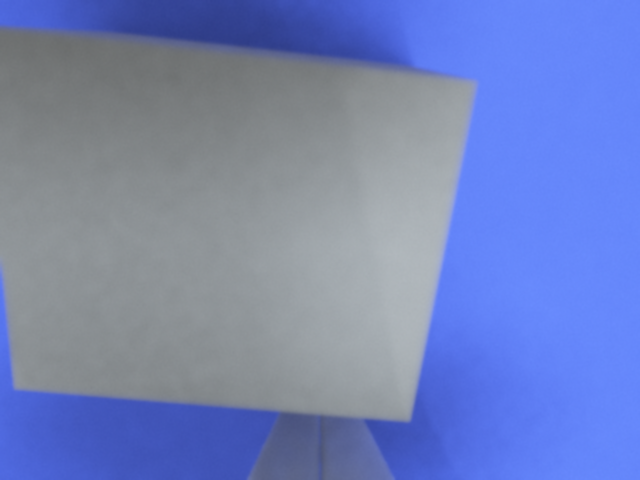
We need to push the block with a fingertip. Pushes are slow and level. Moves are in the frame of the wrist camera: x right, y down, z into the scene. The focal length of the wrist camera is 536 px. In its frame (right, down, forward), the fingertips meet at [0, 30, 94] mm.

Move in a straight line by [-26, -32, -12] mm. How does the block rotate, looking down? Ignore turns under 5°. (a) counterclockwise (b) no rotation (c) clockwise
c
